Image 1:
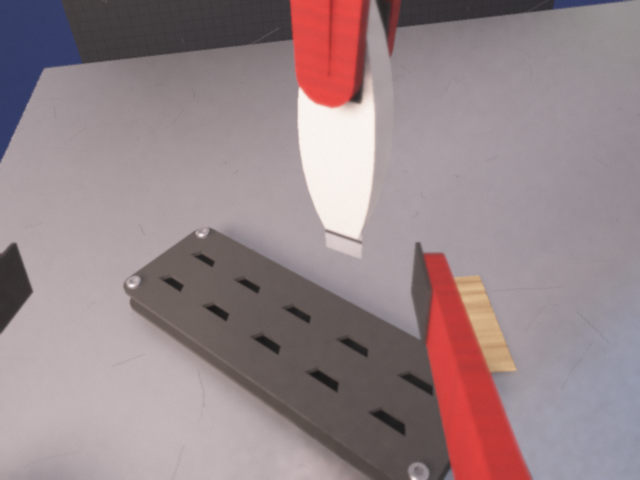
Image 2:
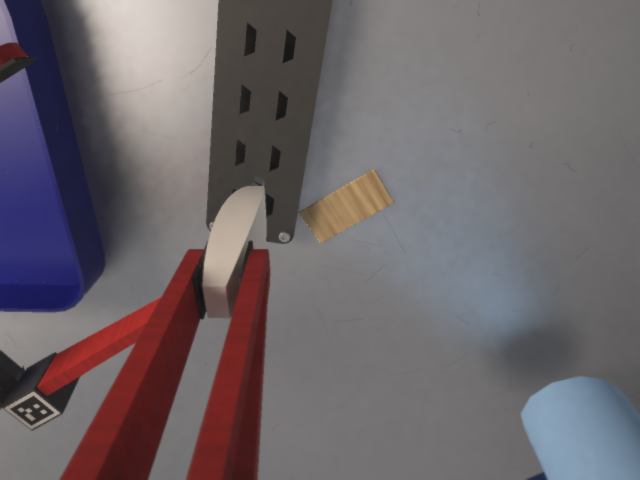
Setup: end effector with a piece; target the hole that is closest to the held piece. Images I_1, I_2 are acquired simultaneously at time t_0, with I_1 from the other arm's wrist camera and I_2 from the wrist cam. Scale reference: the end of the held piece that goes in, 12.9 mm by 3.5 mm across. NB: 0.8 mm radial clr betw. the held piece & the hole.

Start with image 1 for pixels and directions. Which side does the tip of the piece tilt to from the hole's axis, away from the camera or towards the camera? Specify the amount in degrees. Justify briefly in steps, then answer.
Tip at (345, 249)
50 mm back along its center line: (346, 116)
If it were straight, that would be at (343, 112)
The difference has a component of 4.6 px towards the camera
At about 1.83 px/mm, that's 4.6 / 1.83 = 2.5 mm
Its back end leans asin(2.5 / 50) = 3° that way, so its tip points away from the camera
Final answer: away, 3°

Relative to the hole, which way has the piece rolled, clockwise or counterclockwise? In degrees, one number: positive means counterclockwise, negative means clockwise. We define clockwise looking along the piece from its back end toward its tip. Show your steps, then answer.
Across its tip, its midline runs from (329, 244) to (362, 255)
Matched to the hole, that would run from (331, 242) to (360, 257)
So it's rolled about 10° counterclockwise
Final answer: 10
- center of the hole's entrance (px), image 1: (354, 344)
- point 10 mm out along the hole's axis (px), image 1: (354, 327)
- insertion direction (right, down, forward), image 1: [0.04, 0.75, 0.66]
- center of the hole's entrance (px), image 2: (275, 159)
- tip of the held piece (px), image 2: (261, 188)
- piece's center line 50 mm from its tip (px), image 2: (238, 246)
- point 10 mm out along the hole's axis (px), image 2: (273, 165)
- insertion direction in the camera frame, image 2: [0.01, -0.46, 0.89]
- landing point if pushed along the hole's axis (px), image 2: (271, 155)
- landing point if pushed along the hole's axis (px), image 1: (347, 345)
